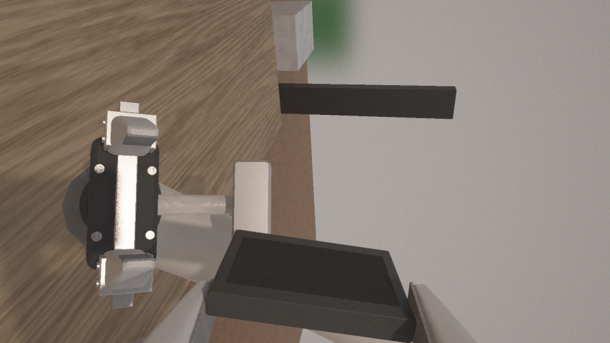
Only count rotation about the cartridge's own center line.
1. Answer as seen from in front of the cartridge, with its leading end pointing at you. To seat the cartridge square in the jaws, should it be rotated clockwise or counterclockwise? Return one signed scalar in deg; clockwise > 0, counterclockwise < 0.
8
